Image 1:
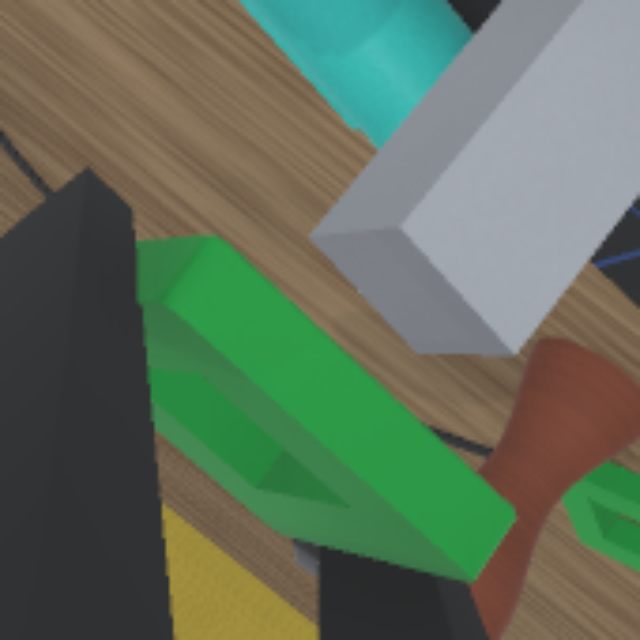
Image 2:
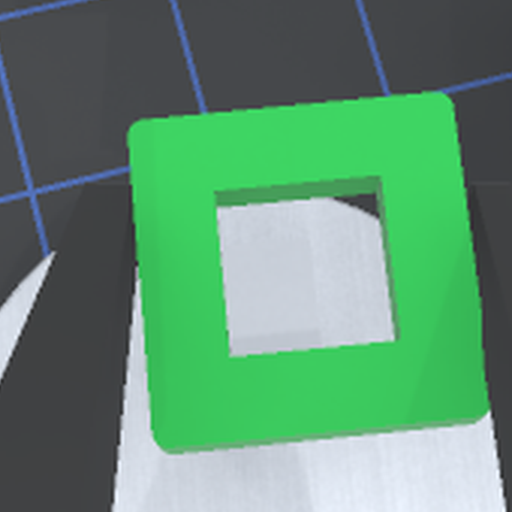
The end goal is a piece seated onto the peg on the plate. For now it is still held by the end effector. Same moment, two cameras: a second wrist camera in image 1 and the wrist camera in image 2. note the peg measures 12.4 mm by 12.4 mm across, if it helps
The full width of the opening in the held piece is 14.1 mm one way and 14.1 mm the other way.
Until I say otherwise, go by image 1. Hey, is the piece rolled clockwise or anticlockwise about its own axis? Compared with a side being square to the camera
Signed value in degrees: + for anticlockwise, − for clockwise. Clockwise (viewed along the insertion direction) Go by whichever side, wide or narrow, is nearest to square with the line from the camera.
-22.9
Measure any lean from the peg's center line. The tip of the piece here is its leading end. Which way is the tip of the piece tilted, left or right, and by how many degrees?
Left, 3.0 degrees
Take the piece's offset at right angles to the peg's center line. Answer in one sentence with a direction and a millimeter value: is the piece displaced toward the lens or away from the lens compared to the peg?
It is displaced 1.5 mm toward the lens.
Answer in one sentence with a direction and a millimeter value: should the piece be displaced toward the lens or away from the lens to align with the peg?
It should be displaced 1.5 mm away from the lens.
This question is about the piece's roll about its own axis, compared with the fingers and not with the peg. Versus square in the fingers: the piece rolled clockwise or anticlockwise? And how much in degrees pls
anticlockwise, 5.7°
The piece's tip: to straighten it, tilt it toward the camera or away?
Away, by 2.3°.
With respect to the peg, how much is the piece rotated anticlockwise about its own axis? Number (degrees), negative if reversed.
-0.1
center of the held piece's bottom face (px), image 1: (274, 372)
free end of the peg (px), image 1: (408, 294)
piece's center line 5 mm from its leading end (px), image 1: (231, 431)
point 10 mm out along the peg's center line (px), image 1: (323, 401)
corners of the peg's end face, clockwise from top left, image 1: (308, 236), (399, 227), (515, 355), (416, 353)
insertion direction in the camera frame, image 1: [0.61, -0.75, 0.25]
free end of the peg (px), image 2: (251, 308)
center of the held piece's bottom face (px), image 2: (305, 278)
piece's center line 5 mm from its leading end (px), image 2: (306, 265)
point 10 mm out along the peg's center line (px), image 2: (257, 286)
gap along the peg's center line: 11.0 mm
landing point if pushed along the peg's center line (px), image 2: (294, 303)
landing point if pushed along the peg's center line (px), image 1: (370, 253)
